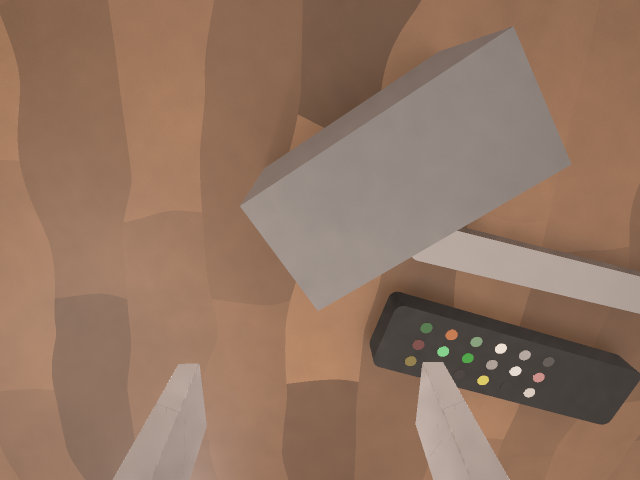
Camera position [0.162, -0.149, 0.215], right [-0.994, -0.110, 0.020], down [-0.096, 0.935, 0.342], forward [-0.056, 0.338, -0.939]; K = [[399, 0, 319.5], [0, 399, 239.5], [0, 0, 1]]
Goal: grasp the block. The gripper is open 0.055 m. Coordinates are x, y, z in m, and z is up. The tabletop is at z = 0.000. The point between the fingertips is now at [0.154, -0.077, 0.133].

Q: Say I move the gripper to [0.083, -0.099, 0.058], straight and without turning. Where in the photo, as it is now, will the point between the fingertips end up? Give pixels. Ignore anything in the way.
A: [482, 241]

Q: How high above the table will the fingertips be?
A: 0.058 m

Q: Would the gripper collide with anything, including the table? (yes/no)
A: yes
